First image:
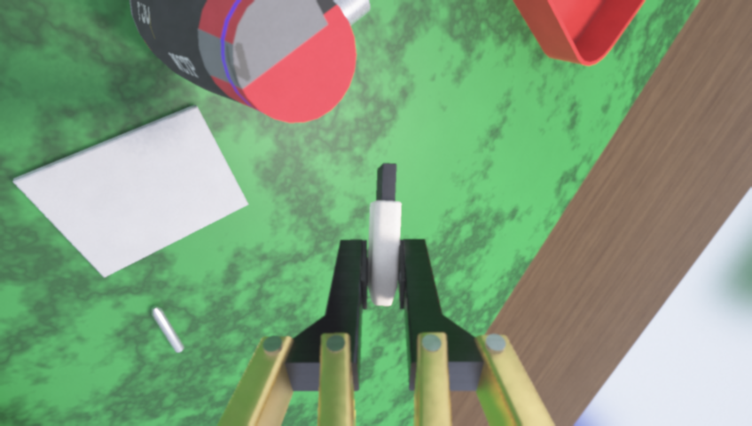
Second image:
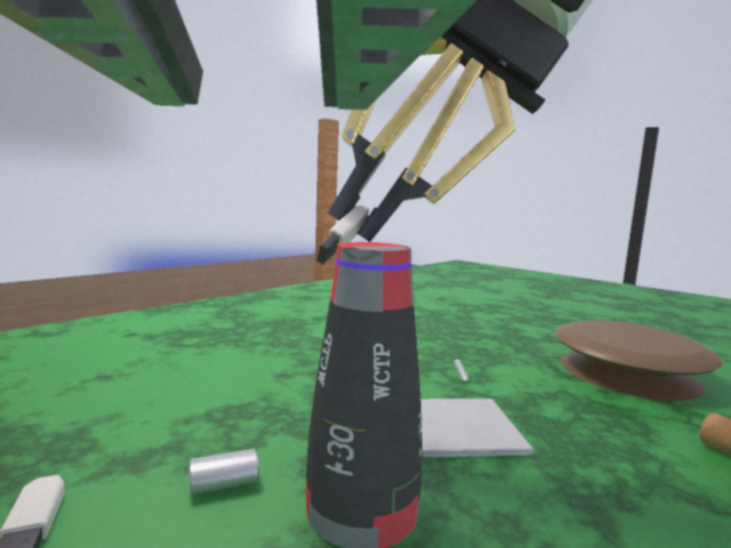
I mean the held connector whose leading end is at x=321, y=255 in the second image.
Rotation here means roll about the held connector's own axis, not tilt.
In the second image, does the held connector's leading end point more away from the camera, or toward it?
Toward
